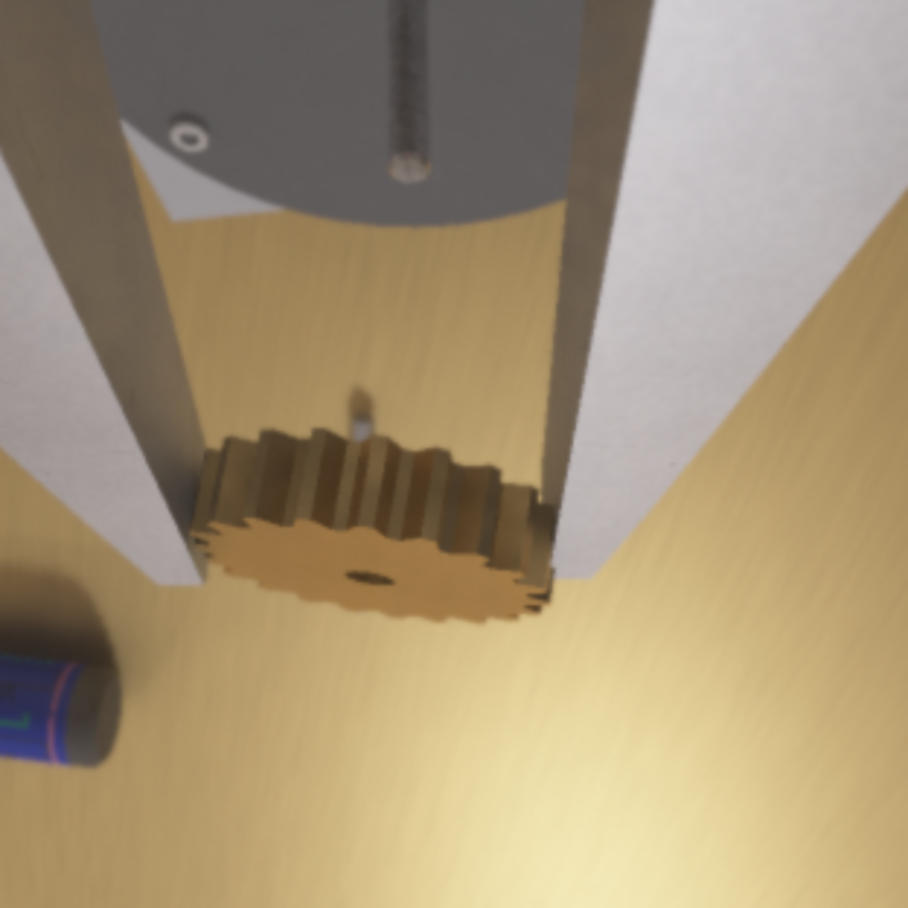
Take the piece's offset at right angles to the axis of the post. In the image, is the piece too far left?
Yes
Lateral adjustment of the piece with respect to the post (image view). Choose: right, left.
Right
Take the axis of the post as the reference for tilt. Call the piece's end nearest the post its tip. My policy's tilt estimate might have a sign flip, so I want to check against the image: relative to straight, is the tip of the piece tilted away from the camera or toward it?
The tip is tilted toward the camera.
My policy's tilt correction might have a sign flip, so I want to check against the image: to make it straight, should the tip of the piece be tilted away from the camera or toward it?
The tip should be tilted away from the camera.
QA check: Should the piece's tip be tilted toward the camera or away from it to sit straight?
The tip should be tilted 7° away from the camera.
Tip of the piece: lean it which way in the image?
Left
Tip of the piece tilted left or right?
Right
